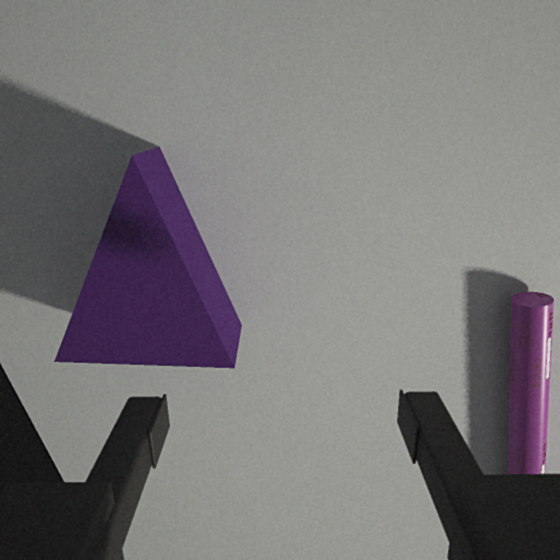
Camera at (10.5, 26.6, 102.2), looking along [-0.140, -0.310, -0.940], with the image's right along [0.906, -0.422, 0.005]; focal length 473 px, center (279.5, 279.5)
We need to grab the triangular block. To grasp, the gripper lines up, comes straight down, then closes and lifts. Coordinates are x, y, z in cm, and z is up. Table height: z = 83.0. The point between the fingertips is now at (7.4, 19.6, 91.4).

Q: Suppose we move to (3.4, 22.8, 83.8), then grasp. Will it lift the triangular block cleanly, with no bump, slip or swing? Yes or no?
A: Yes

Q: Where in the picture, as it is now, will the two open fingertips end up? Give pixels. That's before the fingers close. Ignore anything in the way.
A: (85, 276) and (235, 273)

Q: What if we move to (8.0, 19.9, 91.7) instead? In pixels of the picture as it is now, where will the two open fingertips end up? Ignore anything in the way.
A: (180, 401) and (417, 396)

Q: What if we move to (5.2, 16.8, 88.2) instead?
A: (173, 438) and (346, 435)

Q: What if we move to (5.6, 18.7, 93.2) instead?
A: (106, 510) and (358, 505)

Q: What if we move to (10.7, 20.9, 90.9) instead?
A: (260, 315) and (496, 311)

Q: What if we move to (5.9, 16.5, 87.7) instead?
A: (194, 429) and (363, 426)

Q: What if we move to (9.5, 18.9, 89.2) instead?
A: (254, 361) and (452, 357)

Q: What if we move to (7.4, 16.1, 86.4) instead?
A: (241, 403) and (399, 400)

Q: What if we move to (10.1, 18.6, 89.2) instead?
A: (274, 362) and (472, 358)
